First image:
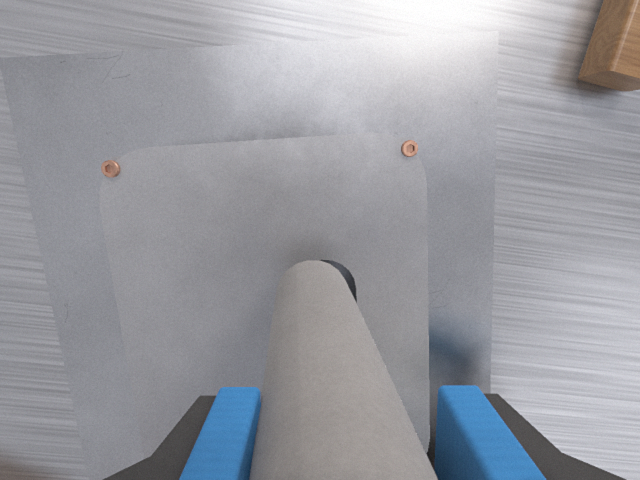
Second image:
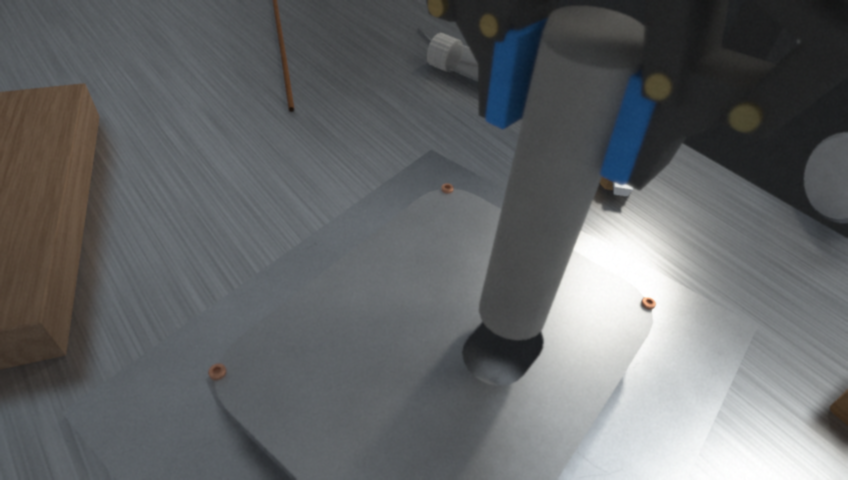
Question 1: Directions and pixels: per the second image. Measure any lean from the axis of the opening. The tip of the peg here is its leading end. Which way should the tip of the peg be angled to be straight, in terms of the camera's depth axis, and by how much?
Away from the camera, 2.1°
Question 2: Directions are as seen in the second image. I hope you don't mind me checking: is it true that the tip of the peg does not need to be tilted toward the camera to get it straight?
Yes
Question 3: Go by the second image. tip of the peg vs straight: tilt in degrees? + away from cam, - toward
-2.1°
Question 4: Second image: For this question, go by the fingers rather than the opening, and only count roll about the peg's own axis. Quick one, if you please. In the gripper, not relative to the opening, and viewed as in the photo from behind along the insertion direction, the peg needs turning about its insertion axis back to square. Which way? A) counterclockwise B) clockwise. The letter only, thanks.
B
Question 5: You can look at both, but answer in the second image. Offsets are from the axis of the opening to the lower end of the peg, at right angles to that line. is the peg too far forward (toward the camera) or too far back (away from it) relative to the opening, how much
too far back, 6 mm
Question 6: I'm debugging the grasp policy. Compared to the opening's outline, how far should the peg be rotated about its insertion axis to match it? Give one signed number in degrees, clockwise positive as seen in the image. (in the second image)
21.8°
